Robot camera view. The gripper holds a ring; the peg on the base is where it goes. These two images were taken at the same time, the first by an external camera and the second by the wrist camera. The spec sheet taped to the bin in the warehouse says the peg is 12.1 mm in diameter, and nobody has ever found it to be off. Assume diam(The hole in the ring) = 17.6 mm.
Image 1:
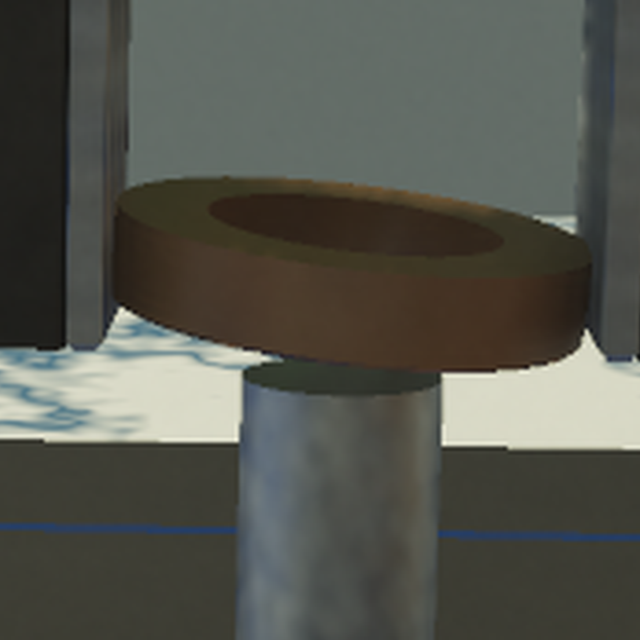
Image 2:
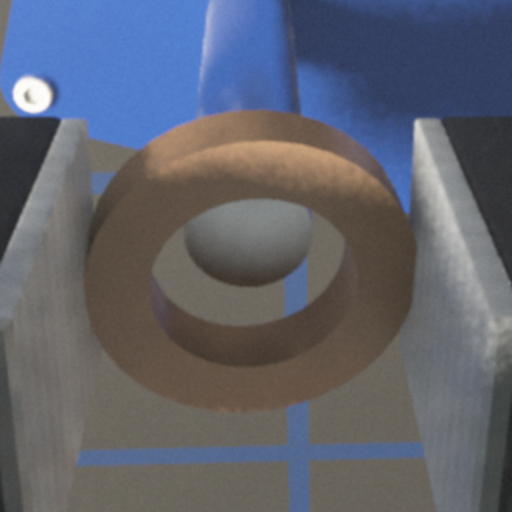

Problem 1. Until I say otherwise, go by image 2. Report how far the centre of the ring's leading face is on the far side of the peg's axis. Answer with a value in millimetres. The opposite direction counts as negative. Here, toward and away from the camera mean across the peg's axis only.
-0.8
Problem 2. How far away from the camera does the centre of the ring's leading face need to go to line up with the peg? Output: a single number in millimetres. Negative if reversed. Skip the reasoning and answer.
0.8
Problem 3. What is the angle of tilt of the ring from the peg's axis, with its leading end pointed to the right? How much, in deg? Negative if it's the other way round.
-6
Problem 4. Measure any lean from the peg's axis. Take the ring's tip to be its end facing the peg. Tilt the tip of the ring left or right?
Right
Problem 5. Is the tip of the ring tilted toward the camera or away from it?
toward
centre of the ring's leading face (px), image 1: [343, 315]
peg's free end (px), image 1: [342, 376]
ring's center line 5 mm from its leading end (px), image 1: [353, 233]
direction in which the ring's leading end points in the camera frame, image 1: [-0.09, 0.95, 0.29]
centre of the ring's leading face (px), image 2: [247, 248]
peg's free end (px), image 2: [248, 234]
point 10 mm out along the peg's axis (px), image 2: [247, 300]
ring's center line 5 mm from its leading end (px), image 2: [253, 282]
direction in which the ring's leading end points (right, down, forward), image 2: [-0.10, -0.46, 0.88]
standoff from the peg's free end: 3.5 mm
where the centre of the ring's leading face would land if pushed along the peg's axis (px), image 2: [247, 226]
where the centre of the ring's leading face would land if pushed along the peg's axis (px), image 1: [341, 373]
